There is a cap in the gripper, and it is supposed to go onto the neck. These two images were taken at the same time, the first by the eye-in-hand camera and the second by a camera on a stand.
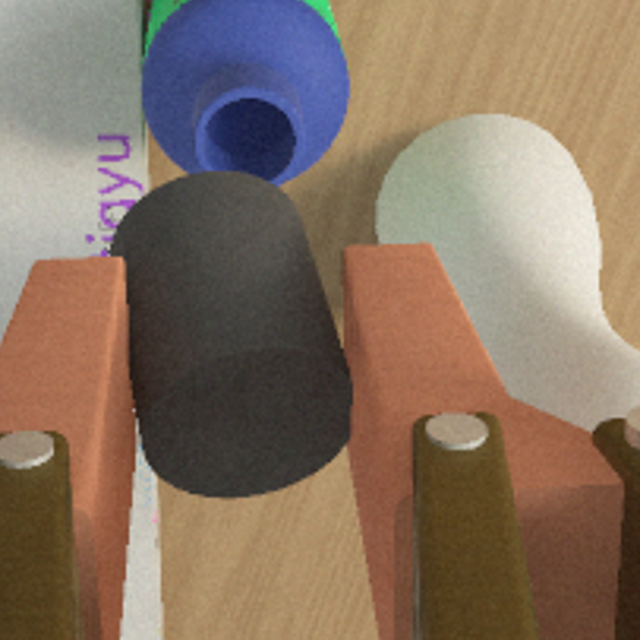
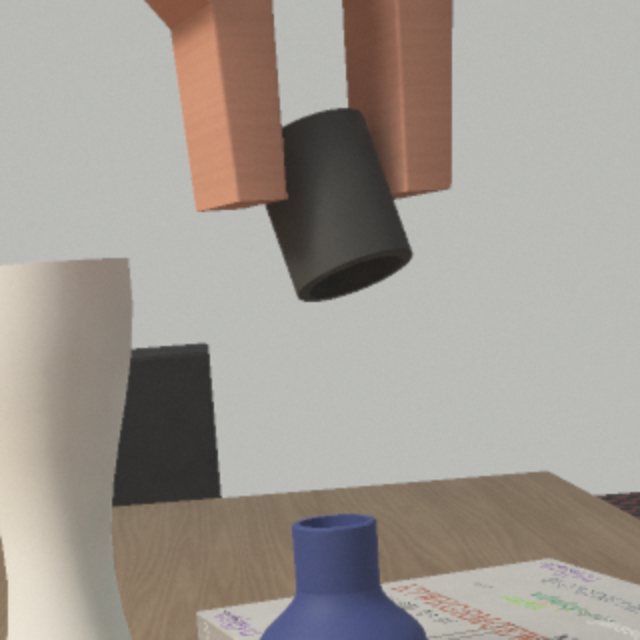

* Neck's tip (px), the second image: (333, 521)

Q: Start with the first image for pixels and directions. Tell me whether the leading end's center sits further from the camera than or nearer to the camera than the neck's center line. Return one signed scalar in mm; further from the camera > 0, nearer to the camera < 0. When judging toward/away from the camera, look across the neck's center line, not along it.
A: -3.8

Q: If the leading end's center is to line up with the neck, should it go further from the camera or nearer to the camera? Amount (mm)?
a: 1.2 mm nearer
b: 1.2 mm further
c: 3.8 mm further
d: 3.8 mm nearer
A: c
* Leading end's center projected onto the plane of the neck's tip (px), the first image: (206, 118)
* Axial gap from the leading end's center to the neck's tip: 44.4 mm
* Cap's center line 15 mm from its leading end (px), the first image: (230, 340)
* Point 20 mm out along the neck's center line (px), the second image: (326, 415)

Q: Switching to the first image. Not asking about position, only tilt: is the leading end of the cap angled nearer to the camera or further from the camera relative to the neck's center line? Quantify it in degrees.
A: Nearer, 19 deg

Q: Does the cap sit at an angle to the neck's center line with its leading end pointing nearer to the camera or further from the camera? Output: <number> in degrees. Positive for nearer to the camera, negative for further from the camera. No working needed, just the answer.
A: +19
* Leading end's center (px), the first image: (206, 245)
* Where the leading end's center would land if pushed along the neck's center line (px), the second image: (370, 519)
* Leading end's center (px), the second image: (355, 277)
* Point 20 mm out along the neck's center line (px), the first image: (253, 194)
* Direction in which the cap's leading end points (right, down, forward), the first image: [-0.17, -0.65, 0.74]
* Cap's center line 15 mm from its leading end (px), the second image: (328, 200)
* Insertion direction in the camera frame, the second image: [0.08, 0.97, 0.22]
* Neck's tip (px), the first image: (249, 142)
